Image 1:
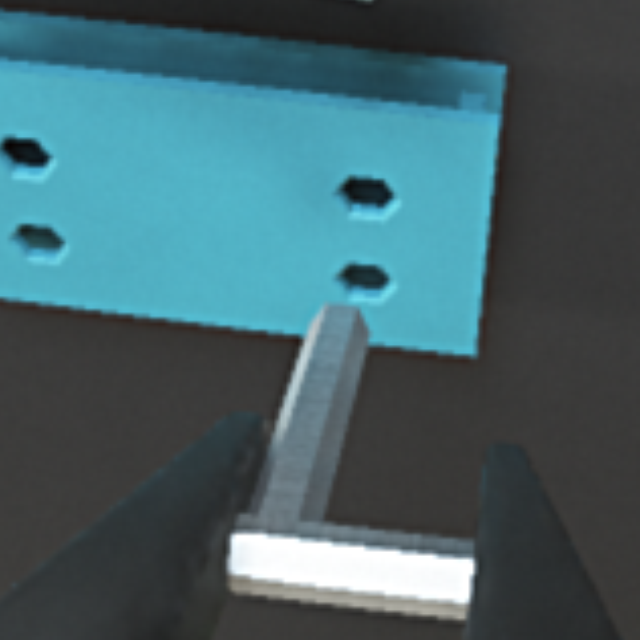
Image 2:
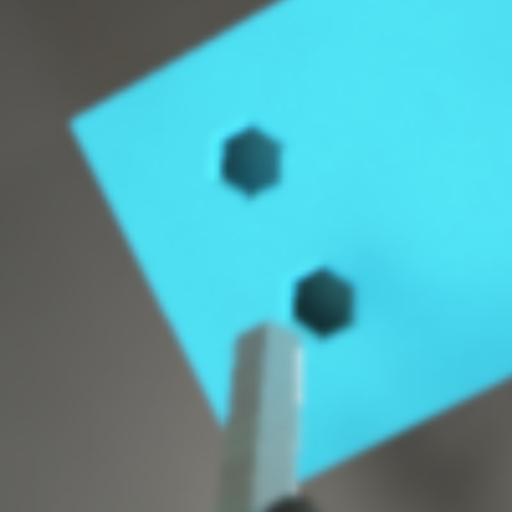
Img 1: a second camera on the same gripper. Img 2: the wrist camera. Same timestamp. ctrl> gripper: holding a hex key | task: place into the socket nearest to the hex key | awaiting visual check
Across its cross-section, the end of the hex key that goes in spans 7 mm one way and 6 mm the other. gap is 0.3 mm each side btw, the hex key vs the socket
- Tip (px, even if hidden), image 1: (341, 327)
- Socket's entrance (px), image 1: (366, 198)
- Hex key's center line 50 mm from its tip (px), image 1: (273, 556)
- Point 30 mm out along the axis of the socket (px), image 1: (330, 397)
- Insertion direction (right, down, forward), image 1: [0.06, -0.75, 0.66]
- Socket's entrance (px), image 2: (319, 302)
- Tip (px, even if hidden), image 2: (269, 349)
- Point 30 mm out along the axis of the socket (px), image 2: (231, 331)
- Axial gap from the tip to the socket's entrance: 22 mm
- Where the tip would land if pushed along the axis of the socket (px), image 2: (330, 326)
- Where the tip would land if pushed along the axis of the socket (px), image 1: (367, 184)

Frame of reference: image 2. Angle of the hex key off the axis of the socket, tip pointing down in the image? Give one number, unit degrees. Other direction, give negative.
-27

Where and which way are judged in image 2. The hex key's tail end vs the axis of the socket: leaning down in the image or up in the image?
Down

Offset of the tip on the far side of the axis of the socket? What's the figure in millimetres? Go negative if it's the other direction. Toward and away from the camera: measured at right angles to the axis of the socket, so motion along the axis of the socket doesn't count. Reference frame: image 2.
0

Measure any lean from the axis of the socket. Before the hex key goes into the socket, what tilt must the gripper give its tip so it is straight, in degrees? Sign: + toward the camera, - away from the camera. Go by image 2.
+4°

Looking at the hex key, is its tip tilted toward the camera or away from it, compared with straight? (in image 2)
away

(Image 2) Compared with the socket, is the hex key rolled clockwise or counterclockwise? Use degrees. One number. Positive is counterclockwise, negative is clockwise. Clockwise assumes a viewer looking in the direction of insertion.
0
